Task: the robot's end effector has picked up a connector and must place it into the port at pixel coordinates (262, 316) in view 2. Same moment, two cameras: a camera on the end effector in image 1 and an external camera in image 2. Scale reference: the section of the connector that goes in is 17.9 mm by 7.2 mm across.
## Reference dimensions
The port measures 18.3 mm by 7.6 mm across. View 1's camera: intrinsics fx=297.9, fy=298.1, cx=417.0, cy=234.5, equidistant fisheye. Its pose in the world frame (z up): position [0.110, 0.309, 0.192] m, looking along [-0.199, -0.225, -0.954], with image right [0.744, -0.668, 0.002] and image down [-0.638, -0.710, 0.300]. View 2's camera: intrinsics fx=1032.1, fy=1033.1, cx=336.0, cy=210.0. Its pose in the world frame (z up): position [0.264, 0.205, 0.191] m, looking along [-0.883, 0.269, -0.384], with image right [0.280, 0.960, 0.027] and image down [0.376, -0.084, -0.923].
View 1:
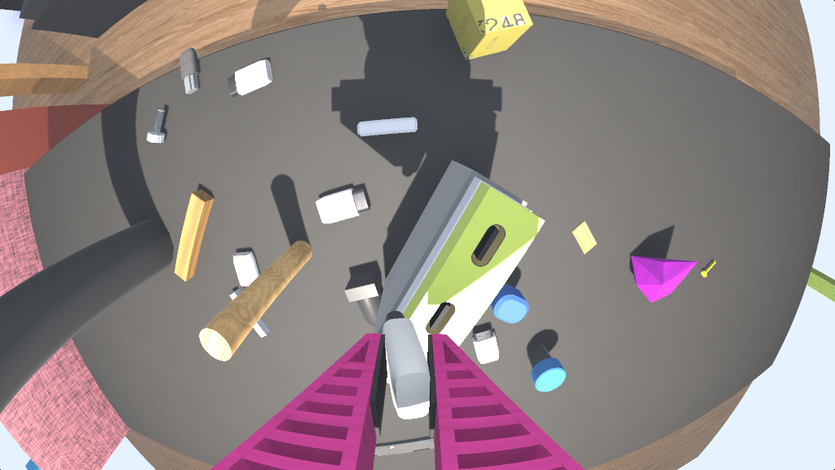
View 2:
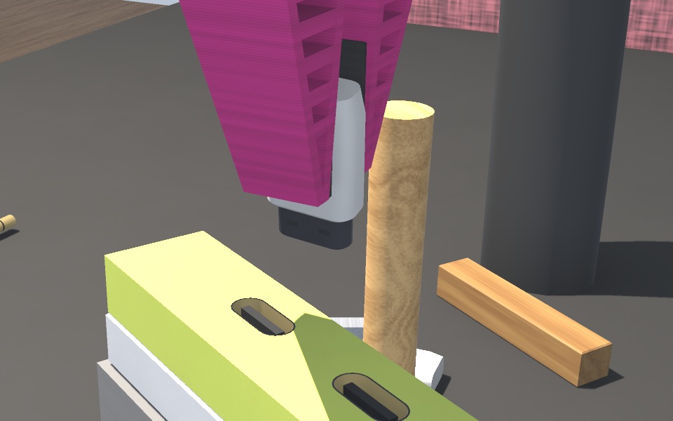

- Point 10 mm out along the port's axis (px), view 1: [442, 332]
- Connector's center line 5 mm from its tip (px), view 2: [315, 216]

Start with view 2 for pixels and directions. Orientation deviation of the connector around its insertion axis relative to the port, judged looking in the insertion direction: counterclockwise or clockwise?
counterclockwise

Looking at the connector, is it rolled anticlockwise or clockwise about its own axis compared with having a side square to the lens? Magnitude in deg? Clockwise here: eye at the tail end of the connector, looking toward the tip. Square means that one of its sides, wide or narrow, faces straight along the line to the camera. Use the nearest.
Clockwise, 27 degrees
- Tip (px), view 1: [395, 330]
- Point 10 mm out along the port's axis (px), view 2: [262, 275]
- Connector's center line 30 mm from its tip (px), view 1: [408, 379]
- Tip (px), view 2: [315, 234]
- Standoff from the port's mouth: 12.9 mm
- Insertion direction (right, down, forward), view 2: [-0.03, 0.92, 0.38]
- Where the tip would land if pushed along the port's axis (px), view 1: [397, 312]
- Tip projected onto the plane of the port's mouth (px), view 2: [314, 285]

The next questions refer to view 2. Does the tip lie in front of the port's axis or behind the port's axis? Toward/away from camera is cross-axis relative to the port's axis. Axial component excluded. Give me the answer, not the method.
Behind

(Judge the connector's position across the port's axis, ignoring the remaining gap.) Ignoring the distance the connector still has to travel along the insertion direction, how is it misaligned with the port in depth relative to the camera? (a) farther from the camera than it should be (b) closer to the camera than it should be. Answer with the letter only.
a

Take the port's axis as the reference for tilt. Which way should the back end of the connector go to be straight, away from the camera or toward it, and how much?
Away from the camera, 12 degrees.
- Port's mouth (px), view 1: [440, 319]

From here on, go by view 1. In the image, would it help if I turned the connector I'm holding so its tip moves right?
Yes

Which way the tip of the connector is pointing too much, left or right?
It points too much to the left.
